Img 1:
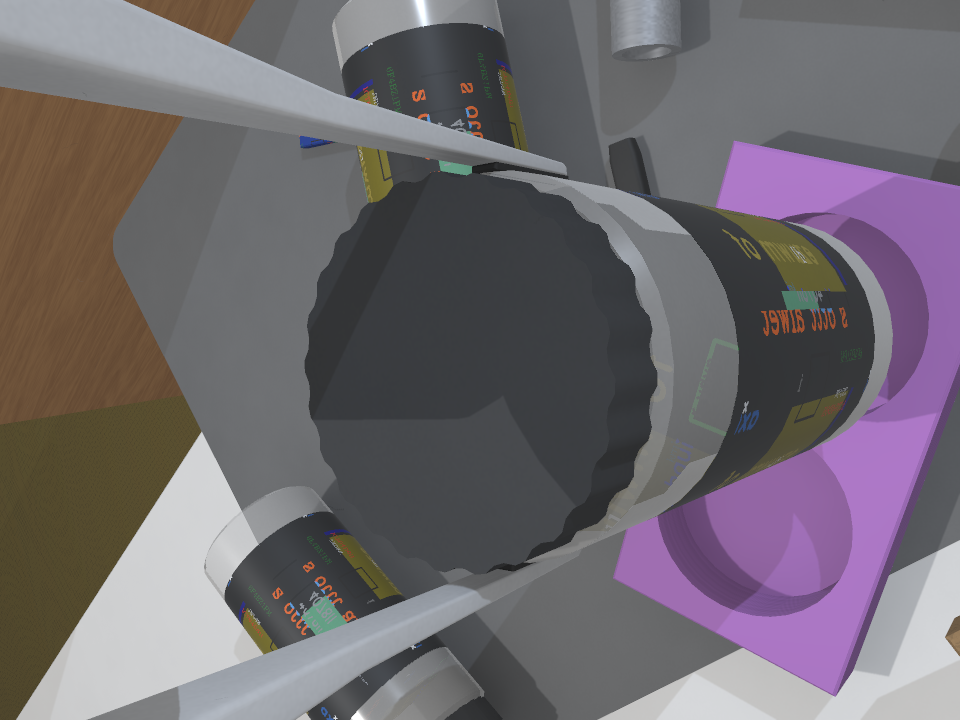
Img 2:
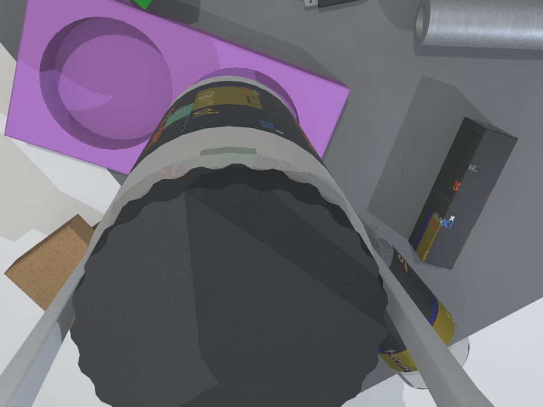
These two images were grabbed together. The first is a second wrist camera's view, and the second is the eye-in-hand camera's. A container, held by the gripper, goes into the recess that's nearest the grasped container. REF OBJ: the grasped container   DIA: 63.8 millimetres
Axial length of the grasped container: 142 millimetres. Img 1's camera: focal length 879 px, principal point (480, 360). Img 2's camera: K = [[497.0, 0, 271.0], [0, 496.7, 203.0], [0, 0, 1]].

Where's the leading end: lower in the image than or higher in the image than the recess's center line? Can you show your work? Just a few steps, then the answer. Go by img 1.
Leading end at (771, 338), recess at (811, 320)
Gap along the axis ≈ 33.1 mm
Pushed straight in, it lands at (807, 328)
Its miss has a component of 7.3 px toward the bottom of the picture
Scale that way ≈ 3.26 px/mm
Offset = 7.3 / 3.26 = 2.2 mm
=> lower
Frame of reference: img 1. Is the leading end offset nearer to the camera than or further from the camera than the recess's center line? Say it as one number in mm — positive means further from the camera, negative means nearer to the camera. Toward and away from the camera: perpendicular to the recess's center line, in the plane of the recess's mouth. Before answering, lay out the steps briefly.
Img 1: leading end at (771, 338), recess at (811, 320)
Img 2: leading end at (229, 146), recess at (237, 131)
Let g be the gap along the axis, d the offset away from img 1's camera, and s the offset downward in img 1
s ≈ 2.2 mm
In img 1 it looks 11.3 mm out along the axis: 0.29 g + 0.96 d - 0.01 s = 11.3
In img 2 it looks 7.0 mm out along the axis: 0.24 g - 0.91 d + 0.33 s = 7.0
Solving: g = 33.0 mm, d = 1.8 mm
=> 1.8
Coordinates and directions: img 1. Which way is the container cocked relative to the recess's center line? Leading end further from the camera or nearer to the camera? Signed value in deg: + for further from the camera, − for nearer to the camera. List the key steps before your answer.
If it were straight, the container would be seen about 19° from end-on
It's seen about 20° from end-on
Its back end leans 20 - 19 = 1° further from the camera, so its leading end points nearer to the camera
=> -1
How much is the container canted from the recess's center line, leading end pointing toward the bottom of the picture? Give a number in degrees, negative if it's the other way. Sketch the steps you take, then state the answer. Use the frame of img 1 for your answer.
Leading end at (771, 338)
50 mm back along its center line: (695, 346)
If it were straight, that would be at (699, 356)
The difference has a component of 11.0 px toward the top of the picture
At about 4.29 px/mm, that's 11.0 / 4.29 = 2.6 mm
Its back end leans asin(2.6 / 50) = 3° that way, so its leading end points toward the bottom of the picture
=> 3
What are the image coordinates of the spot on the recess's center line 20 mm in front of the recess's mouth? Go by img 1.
(790, 324)
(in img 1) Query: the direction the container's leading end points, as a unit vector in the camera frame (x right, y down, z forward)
[0.61, -0.06, 0.79]
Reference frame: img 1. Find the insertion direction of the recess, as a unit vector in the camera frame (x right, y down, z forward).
[0.60, -0.11, 0.79]
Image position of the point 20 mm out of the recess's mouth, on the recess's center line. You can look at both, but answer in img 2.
(236, 141)
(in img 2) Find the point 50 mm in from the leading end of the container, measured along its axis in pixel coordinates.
(230, 181)
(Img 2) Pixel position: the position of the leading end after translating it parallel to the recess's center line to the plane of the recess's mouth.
(232, 129)
